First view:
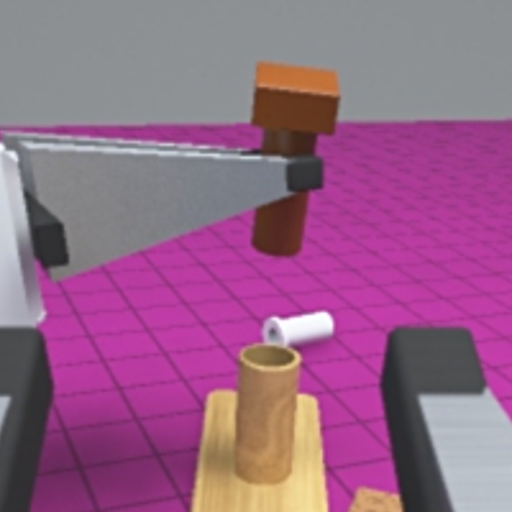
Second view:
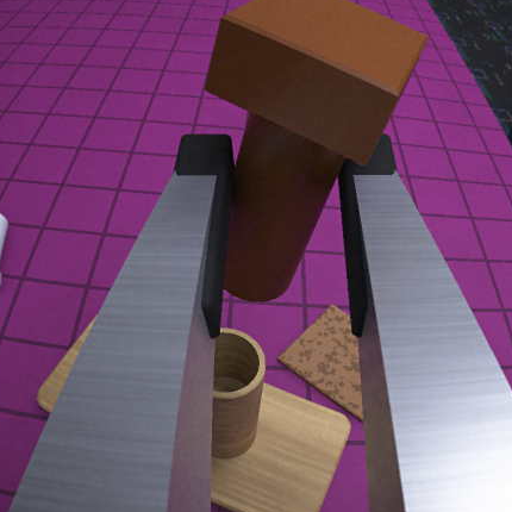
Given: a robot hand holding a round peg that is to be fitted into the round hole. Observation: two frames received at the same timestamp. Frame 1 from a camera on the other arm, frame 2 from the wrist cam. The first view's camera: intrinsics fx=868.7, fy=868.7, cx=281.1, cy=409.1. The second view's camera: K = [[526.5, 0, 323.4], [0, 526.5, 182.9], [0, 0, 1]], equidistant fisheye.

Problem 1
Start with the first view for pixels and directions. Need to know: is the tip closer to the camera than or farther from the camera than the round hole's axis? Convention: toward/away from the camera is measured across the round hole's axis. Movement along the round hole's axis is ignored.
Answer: closer

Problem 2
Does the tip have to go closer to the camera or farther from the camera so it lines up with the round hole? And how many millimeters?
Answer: 5.6 mm farther

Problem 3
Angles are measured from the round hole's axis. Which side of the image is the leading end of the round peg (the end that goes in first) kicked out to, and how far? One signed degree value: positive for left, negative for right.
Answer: 3°

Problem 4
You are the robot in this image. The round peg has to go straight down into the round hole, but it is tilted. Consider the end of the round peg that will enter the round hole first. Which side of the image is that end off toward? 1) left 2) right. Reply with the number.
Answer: 1

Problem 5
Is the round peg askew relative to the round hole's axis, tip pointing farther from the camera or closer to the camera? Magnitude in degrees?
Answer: 8° farther

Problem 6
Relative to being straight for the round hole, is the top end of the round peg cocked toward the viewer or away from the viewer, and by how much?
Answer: Toward the viewer, 8°

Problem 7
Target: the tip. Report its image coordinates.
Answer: (276, 245)

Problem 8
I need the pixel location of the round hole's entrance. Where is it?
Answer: (269, 356)

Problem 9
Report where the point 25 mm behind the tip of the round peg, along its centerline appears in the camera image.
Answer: (285, 171)

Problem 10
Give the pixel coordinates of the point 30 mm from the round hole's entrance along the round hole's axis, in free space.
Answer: (274, 275)

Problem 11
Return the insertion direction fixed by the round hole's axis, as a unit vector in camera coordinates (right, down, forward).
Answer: [-0.06, 0.88, 0.47]

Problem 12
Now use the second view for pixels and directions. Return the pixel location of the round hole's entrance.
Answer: (224, 361)

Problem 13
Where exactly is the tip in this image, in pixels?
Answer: (251, 267)

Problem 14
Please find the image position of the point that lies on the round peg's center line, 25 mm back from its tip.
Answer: (283, 175)

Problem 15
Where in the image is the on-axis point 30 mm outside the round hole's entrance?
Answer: (226, 293)

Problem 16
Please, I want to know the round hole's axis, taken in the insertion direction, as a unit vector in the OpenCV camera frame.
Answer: [-0.16, 0.75, 0.64]

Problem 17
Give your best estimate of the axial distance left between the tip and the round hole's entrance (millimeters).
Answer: 42.1

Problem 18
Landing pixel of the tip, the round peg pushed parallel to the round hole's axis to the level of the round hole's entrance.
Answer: (243, 369)

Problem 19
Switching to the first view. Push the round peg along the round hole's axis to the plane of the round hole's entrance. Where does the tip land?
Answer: (269, 362)

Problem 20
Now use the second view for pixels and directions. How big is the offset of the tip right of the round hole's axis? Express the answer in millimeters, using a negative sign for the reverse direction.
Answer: 5.1

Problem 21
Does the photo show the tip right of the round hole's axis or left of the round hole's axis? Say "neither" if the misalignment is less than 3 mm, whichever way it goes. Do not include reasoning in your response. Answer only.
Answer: right

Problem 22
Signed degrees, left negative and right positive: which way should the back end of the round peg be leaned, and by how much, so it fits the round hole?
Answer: -9°
